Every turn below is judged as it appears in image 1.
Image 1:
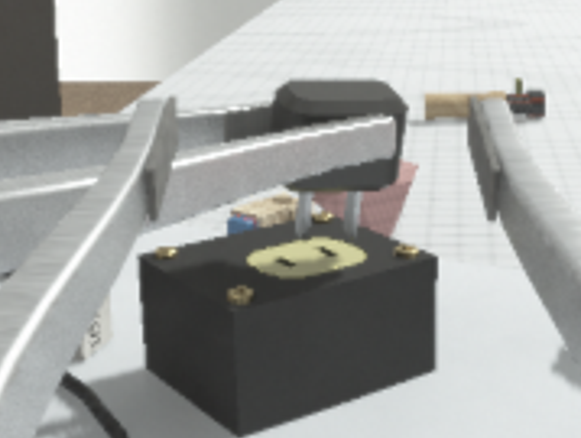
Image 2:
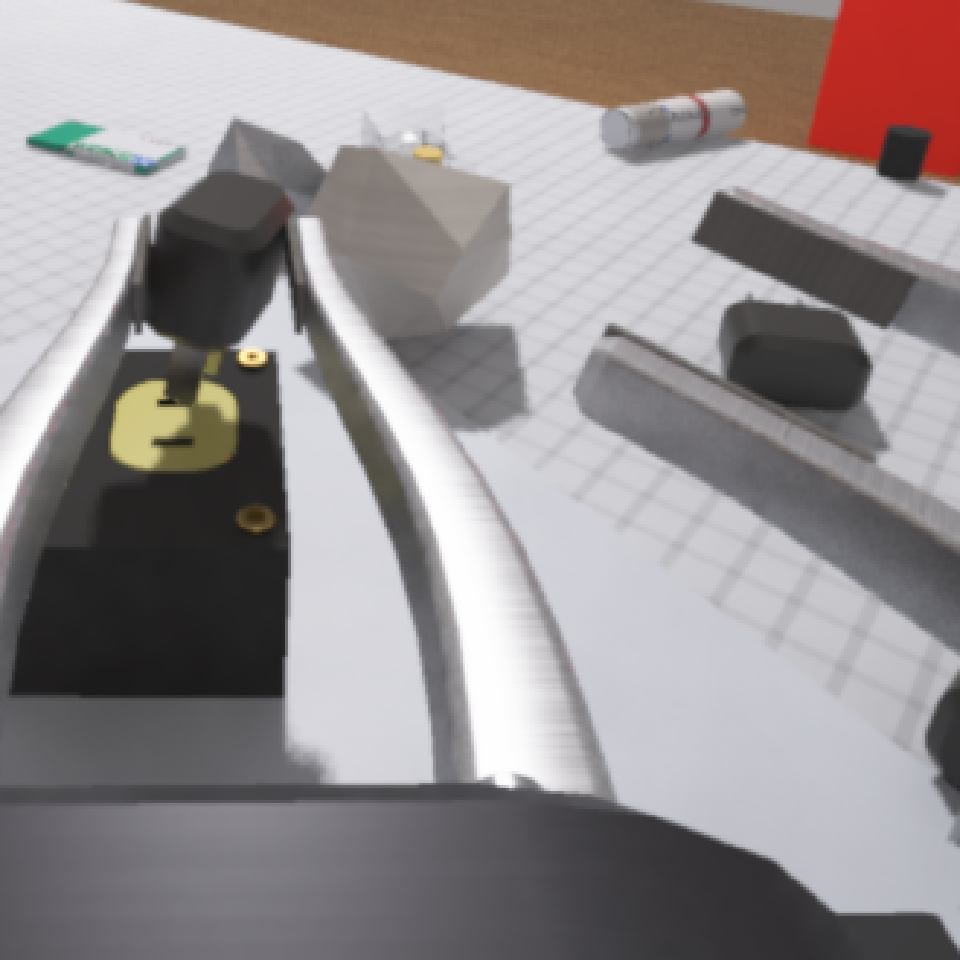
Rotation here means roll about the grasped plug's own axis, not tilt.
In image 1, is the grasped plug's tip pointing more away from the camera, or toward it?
Away
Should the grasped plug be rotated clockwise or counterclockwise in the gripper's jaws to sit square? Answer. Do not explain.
Counterclockwise
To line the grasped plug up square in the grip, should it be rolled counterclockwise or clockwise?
Counterclockwise
